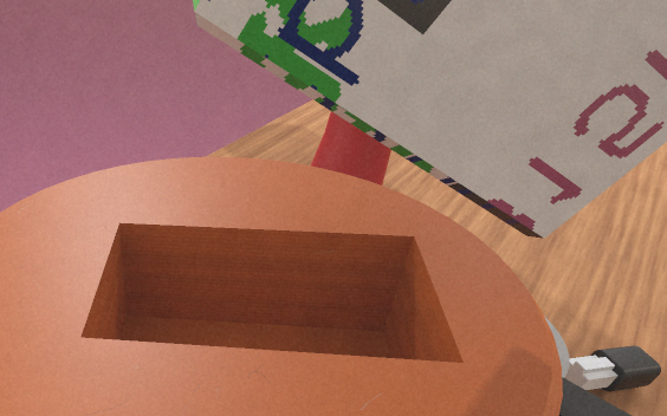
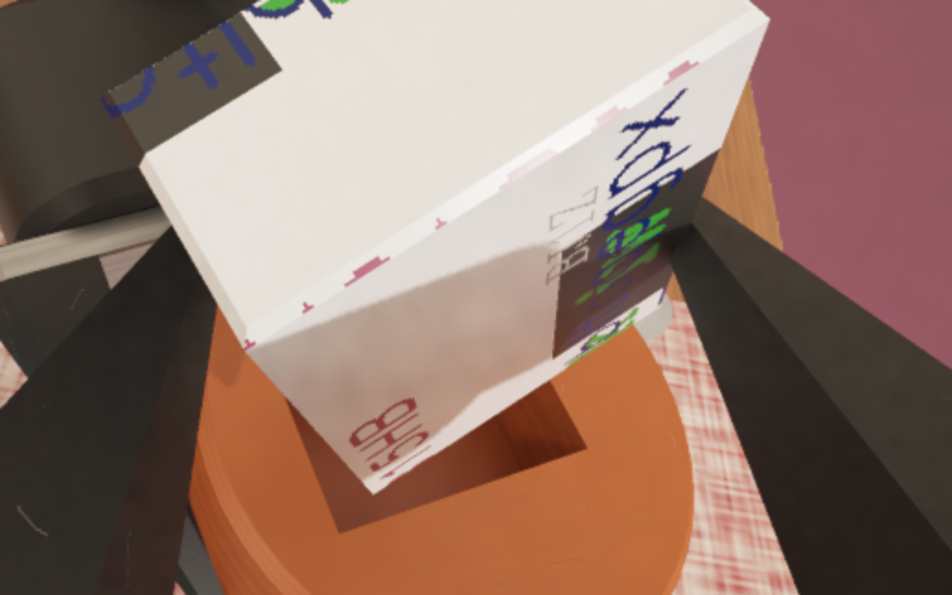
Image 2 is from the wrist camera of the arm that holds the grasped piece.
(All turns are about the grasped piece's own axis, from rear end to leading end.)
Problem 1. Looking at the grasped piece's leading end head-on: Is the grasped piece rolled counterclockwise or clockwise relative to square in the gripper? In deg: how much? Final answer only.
Clockwise, 31°
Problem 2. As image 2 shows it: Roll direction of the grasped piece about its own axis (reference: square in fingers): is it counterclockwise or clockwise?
Counterclockwise
